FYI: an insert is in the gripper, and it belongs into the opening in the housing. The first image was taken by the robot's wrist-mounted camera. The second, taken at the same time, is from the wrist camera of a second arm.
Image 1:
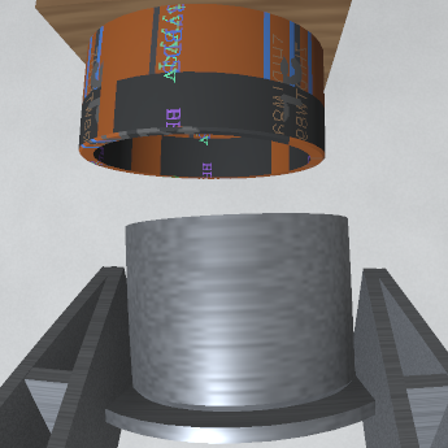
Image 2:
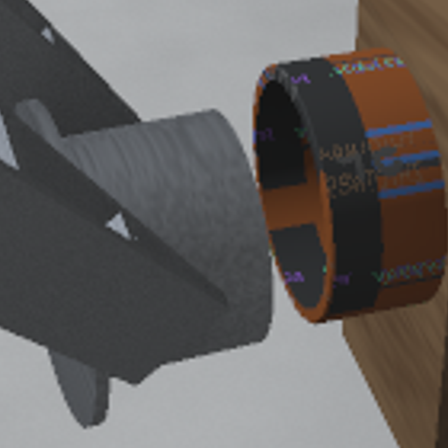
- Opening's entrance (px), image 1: (201, 160)
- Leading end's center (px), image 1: (236, 224)
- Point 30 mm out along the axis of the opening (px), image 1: (200, 342)
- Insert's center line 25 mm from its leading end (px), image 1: (243, 378)
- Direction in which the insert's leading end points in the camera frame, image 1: [-0.05, -0.99, 0.12]
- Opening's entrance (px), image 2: (289, 194)
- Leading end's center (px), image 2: (233, 225)
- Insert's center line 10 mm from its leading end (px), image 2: (169, 239)
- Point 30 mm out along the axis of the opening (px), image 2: (98, 228)
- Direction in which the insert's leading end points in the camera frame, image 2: [0.93, -0.18, 0.32]
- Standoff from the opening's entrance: 10.7 mm
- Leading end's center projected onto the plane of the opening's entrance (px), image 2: (301, 213)
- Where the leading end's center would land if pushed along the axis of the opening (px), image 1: (237, 159)

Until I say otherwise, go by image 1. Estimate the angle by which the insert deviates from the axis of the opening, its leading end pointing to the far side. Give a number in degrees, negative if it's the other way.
+0.3

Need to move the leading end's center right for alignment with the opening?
No

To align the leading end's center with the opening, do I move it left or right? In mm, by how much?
Left, 5.8 mm

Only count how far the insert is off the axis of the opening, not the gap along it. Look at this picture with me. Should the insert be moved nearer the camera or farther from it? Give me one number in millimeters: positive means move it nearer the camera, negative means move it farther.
-1.2 mm

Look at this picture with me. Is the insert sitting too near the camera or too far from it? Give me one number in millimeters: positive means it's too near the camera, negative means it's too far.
+1.2 mm

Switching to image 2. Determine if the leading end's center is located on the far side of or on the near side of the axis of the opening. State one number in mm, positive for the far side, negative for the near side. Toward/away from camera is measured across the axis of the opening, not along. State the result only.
-5.0

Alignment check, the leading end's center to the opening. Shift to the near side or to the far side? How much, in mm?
Far side, 5.0 mm
